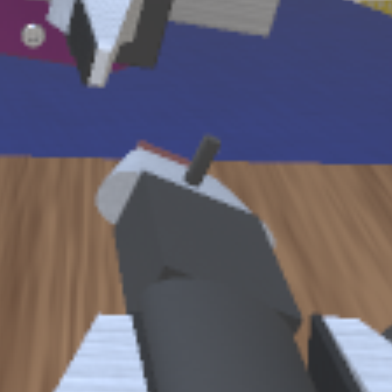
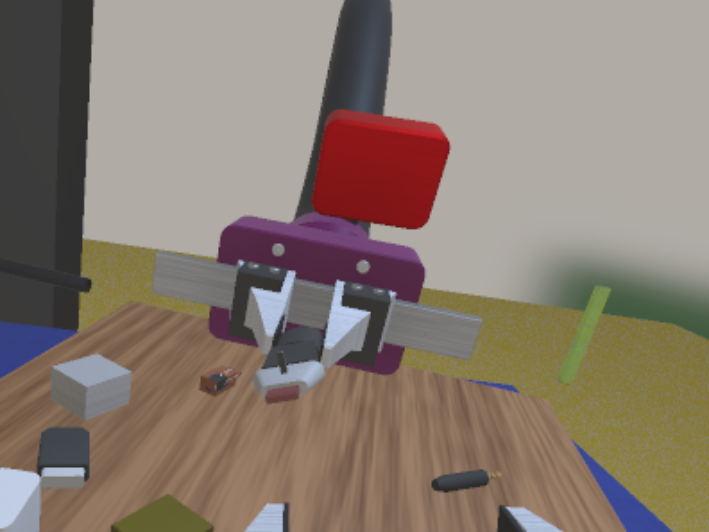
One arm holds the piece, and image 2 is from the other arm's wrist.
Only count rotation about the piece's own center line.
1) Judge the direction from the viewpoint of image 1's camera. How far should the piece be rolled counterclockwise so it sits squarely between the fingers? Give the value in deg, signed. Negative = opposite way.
23
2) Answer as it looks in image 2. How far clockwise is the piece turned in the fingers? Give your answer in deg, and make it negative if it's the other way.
-23
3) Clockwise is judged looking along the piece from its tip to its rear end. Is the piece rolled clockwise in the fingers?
no
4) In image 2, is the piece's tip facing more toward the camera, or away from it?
toward
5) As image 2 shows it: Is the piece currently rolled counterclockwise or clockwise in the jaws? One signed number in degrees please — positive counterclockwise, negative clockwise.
23
